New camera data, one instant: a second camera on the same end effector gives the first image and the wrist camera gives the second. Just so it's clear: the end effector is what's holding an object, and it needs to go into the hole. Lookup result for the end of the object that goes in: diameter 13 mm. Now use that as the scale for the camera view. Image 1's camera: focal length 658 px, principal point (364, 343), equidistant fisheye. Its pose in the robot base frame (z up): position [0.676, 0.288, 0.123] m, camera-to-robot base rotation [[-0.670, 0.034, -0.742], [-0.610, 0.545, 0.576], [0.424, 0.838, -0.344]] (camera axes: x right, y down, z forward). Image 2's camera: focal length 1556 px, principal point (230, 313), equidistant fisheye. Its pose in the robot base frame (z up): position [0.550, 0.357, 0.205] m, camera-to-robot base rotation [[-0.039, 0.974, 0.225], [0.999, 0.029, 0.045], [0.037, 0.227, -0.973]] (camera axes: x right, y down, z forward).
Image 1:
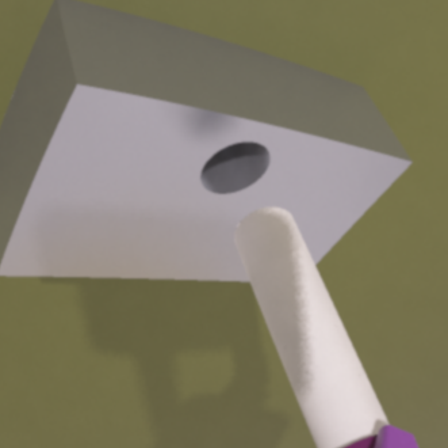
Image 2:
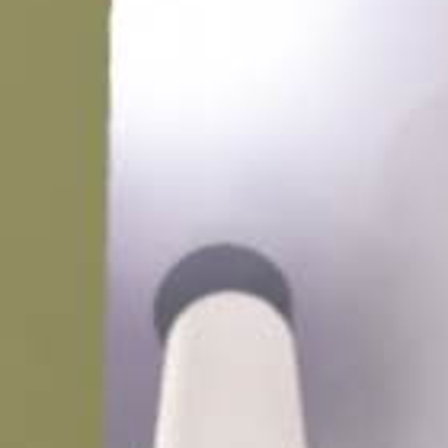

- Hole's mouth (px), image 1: (235, 168)
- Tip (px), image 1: (262, 226)
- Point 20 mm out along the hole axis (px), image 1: (267, 237)
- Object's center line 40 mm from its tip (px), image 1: (333, 392)
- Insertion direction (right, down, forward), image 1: [-0.42, -0.84, 0.34]
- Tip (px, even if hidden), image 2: (230, 349)
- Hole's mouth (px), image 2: (224, 313)
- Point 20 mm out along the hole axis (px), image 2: (230, 357)
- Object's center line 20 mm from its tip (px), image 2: (230, 419)
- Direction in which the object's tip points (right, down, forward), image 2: [0.00, -0.30, 0.95]
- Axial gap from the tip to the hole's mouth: 16.9 mm
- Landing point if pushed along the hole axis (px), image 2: (224, 312)
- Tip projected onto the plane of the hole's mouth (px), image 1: (235, 168)
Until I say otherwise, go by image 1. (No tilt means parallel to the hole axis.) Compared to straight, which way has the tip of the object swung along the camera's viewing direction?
Away from the camera
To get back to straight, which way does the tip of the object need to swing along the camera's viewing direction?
Toward the camera
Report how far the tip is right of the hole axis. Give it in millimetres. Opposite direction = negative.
0.0
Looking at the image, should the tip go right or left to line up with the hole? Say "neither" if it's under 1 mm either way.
neither
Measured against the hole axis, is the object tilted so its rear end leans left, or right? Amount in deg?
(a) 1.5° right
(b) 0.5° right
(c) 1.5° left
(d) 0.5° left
c
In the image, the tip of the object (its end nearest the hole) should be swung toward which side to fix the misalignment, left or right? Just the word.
left
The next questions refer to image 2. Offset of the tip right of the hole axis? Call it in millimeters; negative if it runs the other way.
0.1
